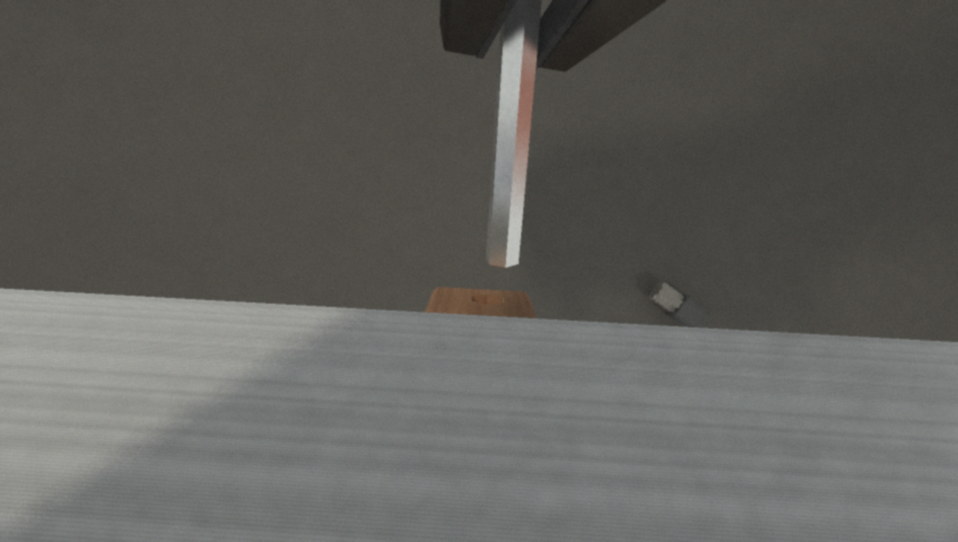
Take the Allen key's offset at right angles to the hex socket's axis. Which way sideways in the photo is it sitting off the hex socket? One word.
right

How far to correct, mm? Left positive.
2.4 mm

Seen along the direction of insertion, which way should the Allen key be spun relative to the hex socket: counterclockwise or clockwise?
It should be spun clockwise.

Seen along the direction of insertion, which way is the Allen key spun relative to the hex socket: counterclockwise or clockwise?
It's spun counterclockwise.

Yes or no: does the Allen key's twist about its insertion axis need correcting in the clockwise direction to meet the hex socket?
Yes

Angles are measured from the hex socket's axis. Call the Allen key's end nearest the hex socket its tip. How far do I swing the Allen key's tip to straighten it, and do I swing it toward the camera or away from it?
10°, toward the camera
